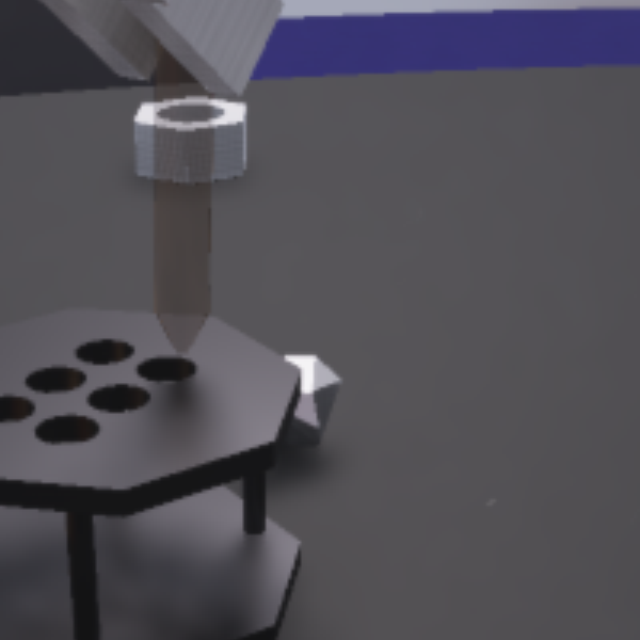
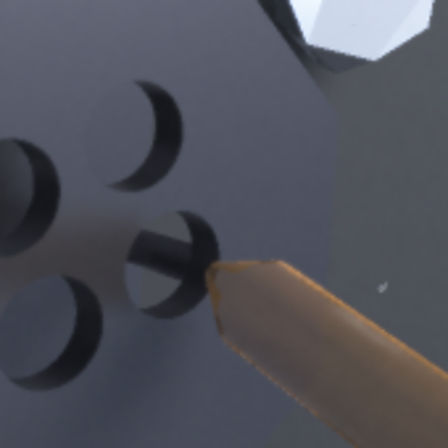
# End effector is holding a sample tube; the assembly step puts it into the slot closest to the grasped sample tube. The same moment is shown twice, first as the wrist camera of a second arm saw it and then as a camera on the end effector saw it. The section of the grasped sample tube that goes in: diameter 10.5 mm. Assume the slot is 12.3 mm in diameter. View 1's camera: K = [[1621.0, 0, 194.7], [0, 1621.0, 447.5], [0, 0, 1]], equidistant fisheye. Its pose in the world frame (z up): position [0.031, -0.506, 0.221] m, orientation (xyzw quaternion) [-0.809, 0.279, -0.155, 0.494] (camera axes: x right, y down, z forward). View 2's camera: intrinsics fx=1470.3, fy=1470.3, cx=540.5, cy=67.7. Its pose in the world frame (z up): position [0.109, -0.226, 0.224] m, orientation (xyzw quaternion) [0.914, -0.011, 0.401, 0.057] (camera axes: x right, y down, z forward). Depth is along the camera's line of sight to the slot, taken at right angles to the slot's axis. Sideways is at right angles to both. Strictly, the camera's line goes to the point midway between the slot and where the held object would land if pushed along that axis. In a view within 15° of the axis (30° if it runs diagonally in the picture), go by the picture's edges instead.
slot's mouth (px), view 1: [166, 369]
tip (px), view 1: [181, 350]
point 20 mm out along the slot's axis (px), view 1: [163, 275]
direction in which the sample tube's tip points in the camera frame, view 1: [-0.01, 0.78, 0.63]
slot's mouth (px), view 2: [173, 264]
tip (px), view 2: [215, 273]
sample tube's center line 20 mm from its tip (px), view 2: [314, 346]
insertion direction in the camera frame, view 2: [-0.74, -0.10, 0.67]
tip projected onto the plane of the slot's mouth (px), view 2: [198, 267]
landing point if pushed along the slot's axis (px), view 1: [182, 366]
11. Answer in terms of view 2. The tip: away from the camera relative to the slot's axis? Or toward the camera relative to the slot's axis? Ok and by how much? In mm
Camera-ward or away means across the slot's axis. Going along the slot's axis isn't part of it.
3.3 mm away
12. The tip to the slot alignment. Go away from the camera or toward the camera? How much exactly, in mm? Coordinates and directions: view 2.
3.3 mm toward
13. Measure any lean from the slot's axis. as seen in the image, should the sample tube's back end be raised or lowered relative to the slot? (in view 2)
it should be raised.
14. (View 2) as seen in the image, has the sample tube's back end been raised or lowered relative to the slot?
it's been lowered.
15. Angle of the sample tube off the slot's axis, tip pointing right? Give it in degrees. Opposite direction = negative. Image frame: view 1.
-2
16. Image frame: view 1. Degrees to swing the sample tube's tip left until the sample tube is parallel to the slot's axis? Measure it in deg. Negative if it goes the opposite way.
-2
